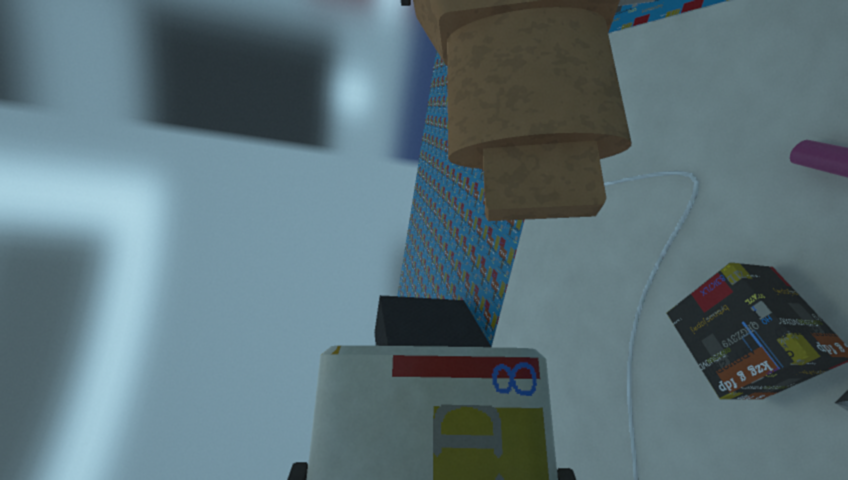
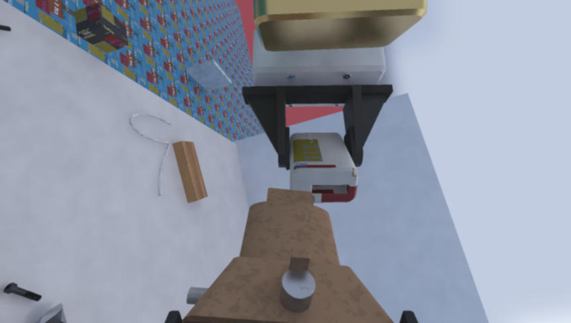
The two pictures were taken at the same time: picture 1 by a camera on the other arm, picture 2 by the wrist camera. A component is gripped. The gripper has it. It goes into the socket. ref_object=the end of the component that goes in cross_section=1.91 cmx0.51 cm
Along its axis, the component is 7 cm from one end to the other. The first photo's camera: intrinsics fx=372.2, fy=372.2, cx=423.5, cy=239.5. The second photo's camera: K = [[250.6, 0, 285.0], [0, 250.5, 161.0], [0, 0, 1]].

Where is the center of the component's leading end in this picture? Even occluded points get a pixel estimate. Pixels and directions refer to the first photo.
(543, 213)
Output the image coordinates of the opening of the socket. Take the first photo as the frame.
(413, 351)
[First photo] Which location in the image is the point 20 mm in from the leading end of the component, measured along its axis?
(532, 116)
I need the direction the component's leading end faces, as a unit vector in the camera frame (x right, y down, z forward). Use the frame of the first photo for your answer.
[-0.02, 0.94, -0.35]
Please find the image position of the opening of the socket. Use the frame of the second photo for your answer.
(330, 190)
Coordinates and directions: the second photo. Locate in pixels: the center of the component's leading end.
(289, 194)
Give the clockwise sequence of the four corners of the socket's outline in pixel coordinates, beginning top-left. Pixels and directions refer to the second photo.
(312, 185), (349, 185), (348, 194), (311, 194)
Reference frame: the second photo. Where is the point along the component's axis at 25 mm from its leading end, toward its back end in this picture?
(289, 236)
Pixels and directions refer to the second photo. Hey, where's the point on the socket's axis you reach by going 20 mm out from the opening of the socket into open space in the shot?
(336, 215)
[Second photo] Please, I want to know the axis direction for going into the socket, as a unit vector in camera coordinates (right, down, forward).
[0.01, -0.49, 0.87]
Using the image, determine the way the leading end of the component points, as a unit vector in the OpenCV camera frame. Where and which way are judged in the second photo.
[0.01, -0.49, 0.87]
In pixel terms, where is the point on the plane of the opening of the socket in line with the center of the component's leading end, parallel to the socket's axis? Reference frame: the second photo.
(289, 168)
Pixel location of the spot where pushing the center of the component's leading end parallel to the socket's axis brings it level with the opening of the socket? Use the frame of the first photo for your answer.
(557, 347)
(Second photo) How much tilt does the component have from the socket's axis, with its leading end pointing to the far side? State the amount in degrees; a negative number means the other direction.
0.0
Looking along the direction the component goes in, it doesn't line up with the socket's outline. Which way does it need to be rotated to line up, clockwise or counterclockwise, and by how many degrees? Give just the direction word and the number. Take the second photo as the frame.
counterclockwise 7.3
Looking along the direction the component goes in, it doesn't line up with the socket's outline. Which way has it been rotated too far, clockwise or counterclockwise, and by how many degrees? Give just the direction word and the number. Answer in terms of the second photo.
clockwise 7.3
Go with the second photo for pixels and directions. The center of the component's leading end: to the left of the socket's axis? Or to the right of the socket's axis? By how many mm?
19.7 mm left
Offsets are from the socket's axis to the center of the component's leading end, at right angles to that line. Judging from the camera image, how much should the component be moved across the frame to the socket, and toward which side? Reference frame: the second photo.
19.7 mm toward the right
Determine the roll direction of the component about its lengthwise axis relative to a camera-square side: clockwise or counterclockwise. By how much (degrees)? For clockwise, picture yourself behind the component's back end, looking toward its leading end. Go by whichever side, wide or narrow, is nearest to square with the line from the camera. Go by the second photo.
7.4° clockwise
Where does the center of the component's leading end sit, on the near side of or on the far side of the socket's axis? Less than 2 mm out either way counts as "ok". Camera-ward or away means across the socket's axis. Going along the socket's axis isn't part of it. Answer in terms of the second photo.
Near side
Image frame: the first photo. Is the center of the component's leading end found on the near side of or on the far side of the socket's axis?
Near side
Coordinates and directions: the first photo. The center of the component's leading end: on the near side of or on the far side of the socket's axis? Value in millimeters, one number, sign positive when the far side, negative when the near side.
-10.9
